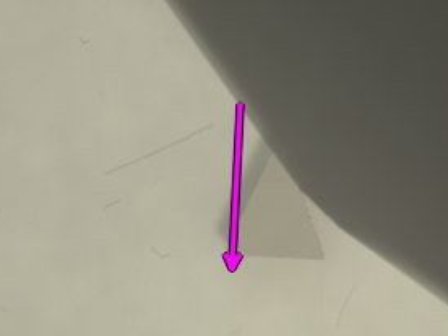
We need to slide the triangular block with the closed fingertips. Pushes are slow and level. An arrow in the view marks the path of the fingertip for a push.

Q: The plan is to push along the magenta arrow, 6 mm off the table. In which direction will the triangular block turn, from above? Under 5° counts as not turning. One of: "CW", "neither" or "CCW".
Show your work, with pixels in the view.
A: The push goes from (240, 104) to (231, 268).
In the view, it goes mostly down.
The center of mass is at (277, 216).
The push's line passes left of the center of mass.
Pushing down, left of the center of mass, turns it counterclockwise.
Answer: CCW
